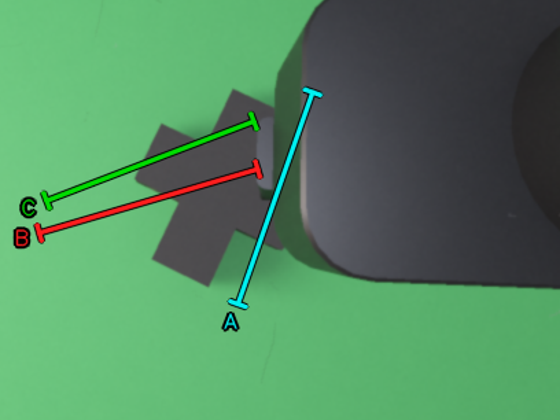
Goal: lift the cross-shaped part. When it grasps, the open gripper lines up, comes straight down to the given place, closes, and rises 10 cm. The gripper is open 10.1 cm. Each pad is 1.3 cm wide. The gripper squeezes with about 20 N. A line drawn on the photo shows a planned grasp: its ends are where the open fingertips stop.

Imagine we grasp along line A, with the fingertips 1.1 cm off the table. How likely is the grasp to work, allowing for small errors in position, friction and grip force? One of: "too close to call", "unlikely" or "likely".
likely
